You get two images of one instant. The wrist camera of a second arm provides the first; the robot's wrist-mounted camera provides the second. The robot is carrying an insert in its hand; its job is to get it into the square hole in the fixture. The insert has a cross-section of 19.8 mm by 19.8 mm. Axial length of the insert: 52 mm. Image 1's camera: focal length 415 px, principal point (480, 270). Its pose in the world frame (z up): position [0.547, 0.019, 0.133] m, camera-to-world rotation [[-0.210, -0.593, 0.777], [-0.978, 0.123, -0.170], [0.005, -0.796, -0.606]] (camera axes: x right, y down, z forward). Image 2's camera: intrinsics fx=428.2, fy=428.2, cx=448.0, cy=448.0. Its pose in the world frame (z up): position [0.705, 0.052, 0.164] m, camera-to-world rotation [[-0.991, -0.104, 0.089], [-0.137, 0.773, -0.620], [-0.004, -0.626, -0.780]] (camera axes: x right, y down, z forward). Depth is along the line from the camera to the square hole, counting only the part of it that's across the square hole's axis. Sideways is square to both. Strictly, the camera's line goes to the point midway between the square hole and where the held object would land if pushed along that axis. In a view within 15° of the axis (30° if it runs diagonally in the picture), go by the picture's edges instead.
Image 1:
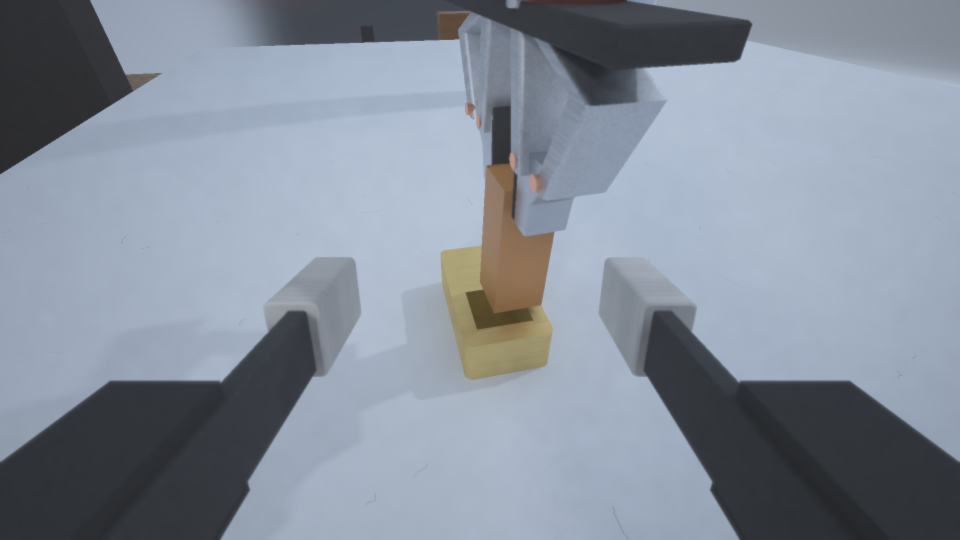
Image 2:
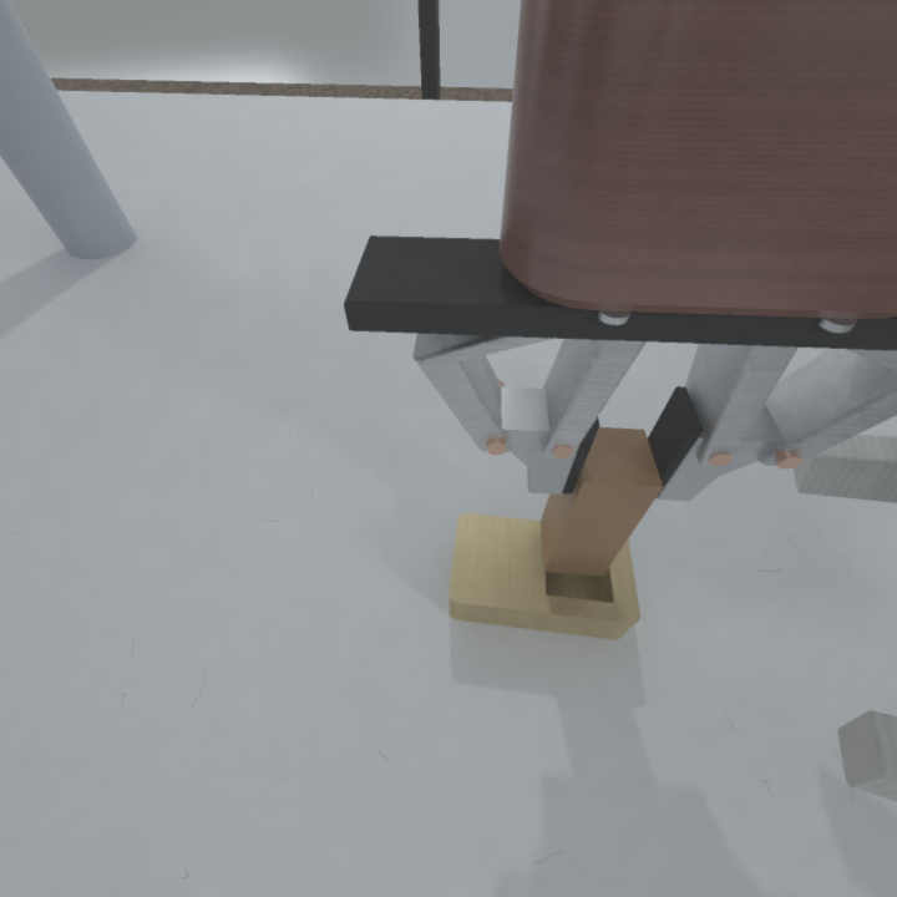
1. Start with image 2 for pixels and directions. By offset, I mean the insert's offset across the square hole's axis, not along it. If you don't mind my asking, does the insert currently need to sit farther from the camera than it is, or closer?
closer
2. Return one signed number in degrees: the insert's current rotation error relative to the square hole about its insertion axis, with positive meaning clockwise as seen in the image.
-3
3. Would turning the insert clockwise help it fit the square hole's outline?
Yes.
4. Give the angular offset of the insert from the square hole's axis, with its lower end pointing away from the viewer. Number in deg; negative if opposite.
-2
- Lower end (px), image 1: (509, 293)
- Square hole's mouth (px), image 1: (498, 305)
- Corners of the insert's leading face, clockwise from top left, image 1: (479, 281), (523, 274), (541, 305), (494, 313)
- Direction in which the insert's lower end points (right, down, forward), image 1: [-0.04, 0.79, 0.61]
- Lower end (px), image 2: (570, 547)
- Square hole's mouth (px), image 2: (577, 567)
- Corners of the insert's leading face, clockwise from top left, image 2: (540, 521), (593, 525), (602, 576), (544, 572)
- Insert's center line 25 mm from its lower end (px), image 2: (588, 509)
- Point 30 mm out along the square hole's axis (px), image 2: (600, 526)
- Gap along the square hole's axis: 3 mm
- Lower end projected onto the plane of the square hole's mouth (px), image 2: (568, 551)
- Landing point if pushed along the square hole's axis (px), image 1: (509, 299)
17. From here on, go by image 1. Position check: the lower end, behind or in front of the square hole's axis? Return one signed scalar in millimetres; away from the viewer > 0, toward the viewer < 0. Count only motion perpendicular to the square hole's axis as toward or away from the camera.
4
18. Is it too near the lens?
No
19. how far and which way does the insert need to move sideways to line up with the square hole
4 mm left
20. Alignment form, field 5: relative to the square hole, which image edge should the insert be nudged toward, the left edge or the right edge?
Left edge
